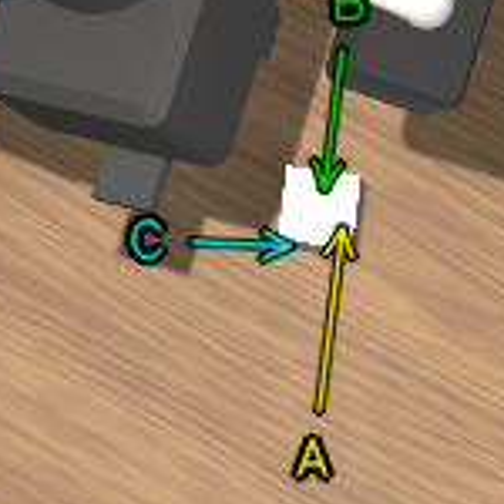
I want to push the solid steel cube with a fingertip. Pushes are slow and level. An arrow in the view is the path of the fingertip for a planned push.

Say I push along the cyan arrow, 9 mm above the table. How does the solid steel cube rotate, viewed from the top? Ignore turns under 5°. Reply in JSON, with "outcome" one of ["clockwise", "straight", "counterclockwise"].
{"outcome": "counterclockwise"}
